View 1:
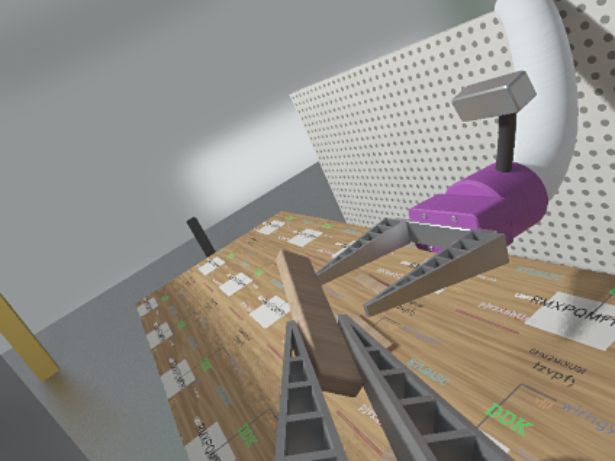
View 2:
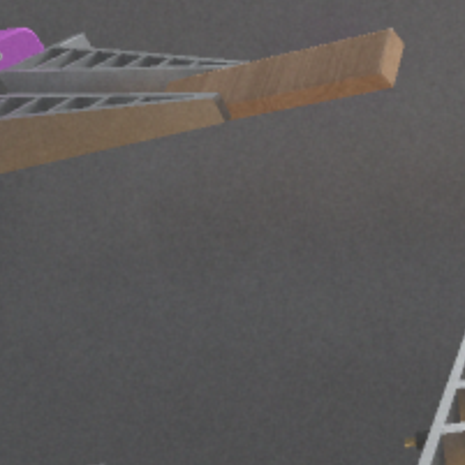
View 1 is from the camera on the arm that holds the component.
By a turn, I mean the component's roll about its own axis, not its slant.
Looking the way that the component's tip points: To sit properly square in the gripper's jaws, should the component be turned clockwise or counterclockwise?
Counterclockwise

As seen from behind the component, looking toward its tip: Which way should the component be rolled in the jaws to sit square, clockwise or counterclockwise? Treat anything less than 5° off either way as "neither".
Counterclockwise

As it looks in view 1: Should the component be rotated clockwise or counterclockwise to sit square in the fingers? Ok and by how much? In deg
Counterclockwise, 25°

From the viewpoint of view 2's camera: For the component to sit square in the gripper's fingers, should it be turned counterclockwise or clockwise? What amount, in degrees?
Clockwise, 25°
